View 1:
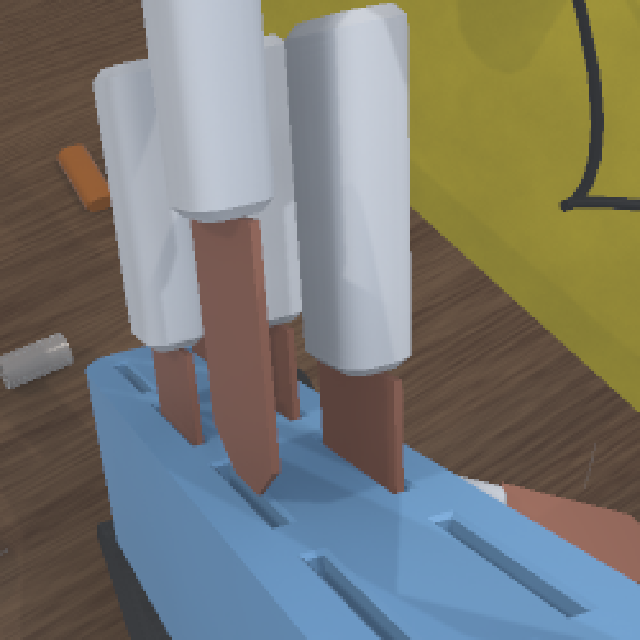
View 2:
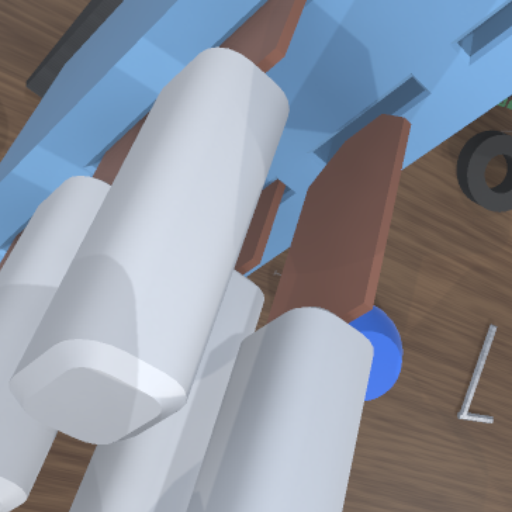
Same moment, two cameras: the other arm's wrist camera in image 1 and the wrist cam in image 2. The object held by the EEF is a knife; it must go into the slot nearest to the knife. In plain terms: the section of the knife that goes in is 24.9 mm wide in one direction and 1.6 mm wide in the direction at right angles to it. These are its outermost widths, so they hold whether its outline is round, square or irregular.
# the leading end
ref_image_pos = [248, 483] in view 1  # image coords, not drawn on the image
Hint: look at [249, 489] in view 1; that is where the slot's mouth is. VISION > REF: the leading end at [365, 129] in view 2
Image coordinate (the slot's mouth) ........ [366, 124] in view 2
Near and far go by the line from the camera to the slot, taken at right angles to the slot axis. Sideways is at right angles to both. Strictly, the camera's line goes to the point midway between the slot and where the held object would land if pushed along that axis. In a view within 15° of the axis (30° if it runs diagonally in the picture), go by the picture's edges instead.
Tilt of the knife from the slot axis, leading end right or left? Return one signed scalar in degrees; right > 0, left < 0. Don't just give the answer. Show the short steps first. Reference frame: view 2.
Leading end at [365, 129]
50 mm back along its center line: [309, 339]
If it were straight, that would be at [309, 339]
The difference has a component of 0.0 px left
At about 7.3 px/mm, that's 0.0 / 7.3 = 0.0 mm
Its tail end leans asin(0.0 / 50) = 0° that way
Final answer: 0
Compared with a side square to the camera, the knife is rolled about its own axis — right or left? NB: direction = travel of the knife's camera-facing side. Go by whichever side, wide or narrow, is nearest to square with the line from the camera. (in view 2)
Right
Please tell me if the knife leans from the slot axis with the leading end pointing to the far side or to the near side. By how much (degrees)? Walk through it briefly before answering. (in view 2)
Leading end at [365, 129]
50 mm back along its center line: [309, 339]
If it were straight, that would be at [309, 339]
The difference has a component of 0.0 px to the near side
At about 4.25 px/mm, that's 0.0 / 4.25 = 0.0 mm
Its tail end leans asin(0.0 / 50) = 0° that way
Final answer: 0°
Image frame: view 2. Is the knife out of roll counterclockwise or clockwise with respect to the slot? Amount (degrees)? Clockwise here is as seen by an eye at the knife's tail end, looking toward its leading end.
0°
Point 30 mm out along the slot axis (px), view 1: [233, 338]
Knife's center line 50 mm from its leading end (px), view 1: [221, 213]
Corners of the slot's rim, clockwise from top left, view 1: [213, 464], [228, 460], [291, 520], [274, 525]
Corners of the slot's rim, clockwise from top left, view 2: [311, 154], [411, 79], [424, 92], [325, 166]
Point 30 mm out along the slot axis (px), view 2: [336, 238]
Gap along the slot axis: 1.3 mm
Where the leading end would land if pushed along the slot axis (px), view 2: [366, 124]
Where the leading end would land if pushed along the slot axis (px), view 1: [249, 489]
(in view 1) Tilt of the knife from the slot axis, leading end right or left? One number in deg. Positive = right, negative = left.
0
